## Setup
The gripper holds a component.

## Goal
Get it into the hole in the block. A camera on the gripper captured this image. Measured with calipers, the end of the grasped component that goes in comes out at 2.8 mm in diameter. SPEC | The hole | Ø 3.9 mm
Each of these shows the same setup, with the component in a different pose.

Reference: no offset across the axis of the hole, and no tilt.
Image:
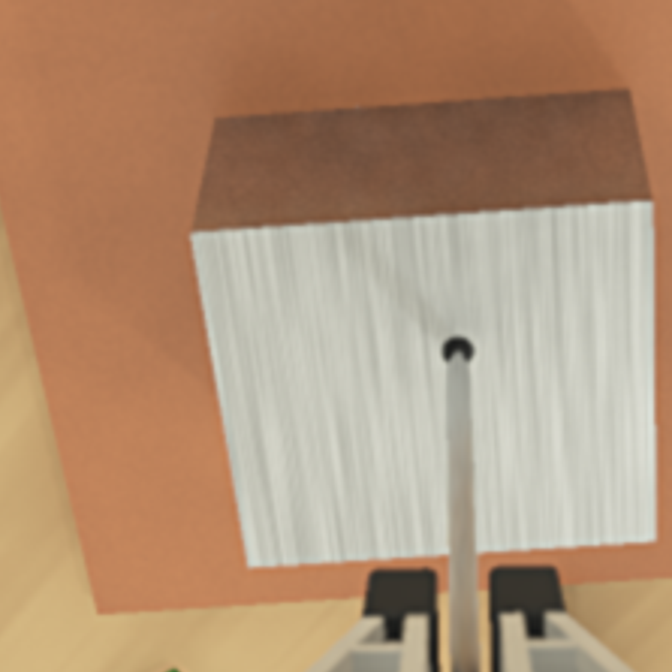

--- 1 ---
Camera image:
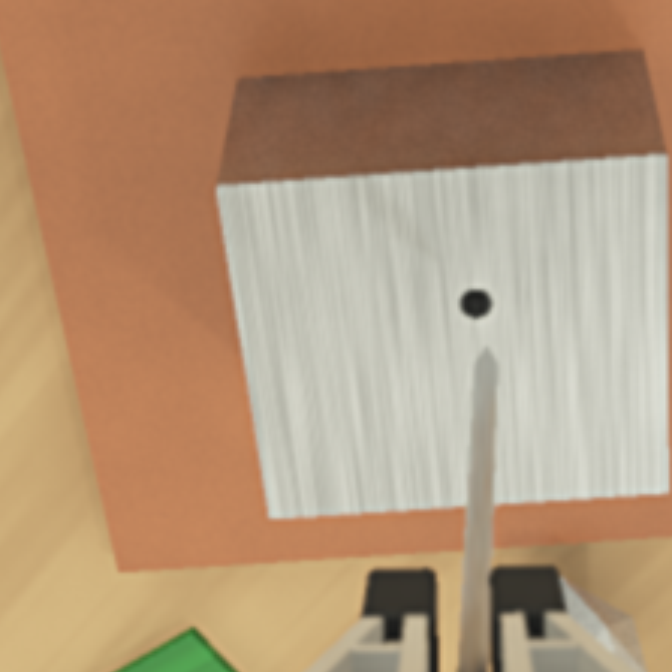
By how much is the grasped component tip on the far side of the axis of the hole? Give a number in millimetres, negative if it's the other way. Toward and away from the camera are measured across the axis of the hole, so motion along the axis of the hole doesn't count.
1
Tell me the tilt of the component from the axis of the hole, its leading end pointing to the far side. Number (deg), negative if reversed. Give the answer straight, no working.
0
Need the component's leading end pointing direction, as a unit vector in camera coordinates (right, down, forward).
[0.03, -0.65, 0.76]
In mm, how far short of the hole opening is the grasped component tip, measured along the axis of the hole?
8 mm

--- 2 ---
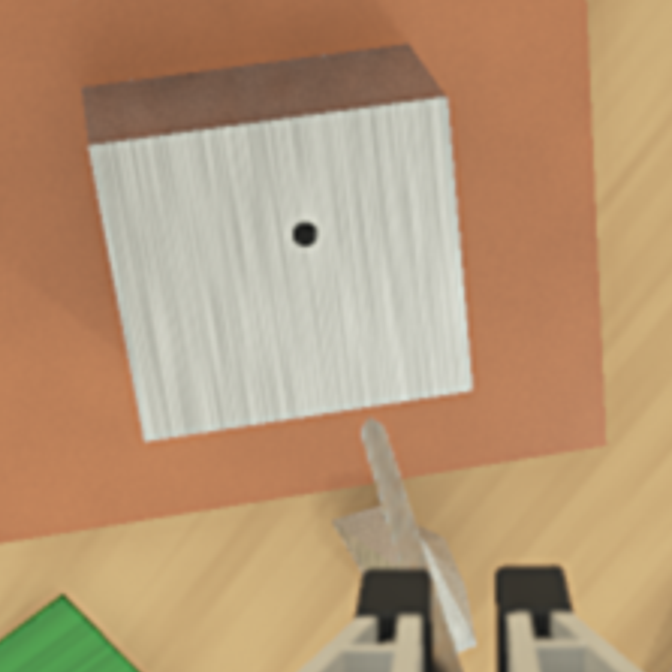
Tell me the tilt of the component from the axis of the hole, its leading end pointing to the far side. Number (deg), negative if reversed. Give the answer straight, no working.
1
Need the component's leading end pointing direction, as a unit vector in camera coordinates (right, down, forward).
[-0.17, -0.53, 0.83]
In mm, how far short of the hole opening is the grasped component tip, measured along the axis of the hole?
67 mm

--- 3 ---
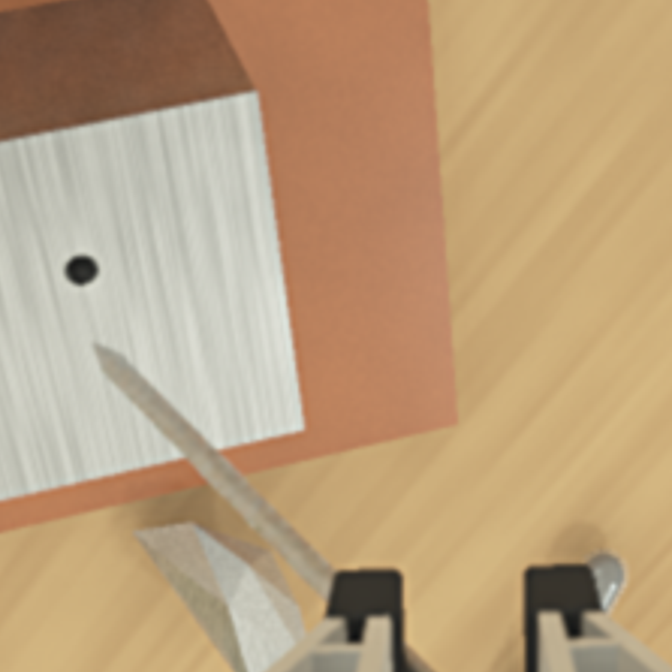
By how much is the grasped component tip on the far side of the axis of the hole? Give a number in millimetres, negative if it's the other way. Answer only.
0
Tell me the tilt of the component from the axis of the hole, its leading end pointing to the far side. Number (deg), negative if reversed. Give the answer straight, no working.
-8
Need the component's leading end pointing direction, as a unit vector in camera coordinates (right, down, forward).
[-0.60, -0.61, 0.51]
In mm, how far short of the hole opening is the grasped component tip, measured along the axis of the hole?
14 mm

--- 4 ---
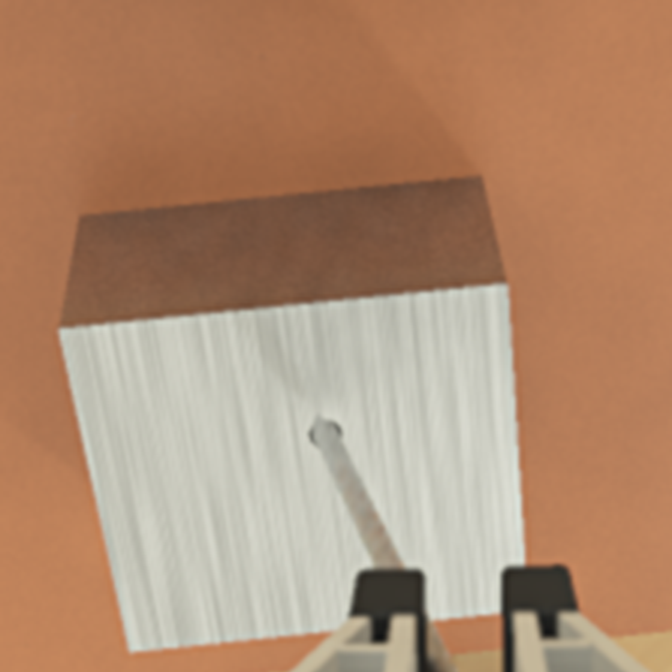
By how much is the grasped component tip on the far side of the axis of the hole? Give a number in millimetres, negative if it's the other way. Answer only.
-3
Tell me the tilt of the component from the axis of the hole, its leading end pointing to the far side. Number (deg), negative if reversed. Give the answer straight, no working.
5
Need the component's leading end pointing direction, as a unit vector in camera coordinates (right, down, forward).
[-0.26, -0.53, 0.81]
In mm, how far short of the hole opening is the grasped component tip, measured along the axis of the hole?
2 mm
